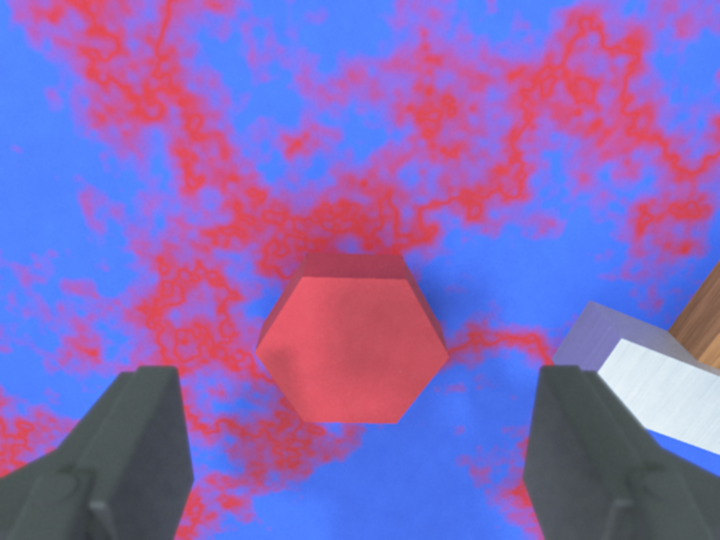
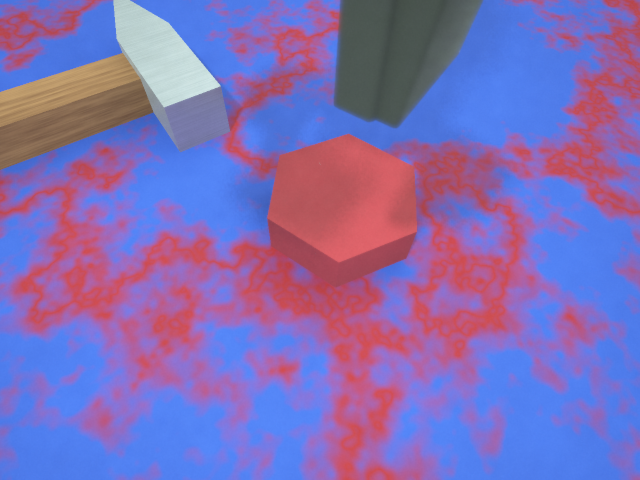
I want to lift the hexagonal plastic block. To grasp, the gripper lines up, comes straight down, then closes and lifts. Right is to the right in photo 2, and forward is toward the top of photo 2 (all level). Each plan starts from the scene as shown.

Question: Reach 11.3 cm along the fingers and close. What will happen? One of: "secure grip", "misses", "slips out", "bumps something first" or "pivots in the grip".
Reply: misses

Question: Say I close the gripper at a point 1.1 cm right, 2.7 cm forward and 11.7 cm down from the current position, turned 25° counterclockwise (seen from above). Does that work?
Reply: No
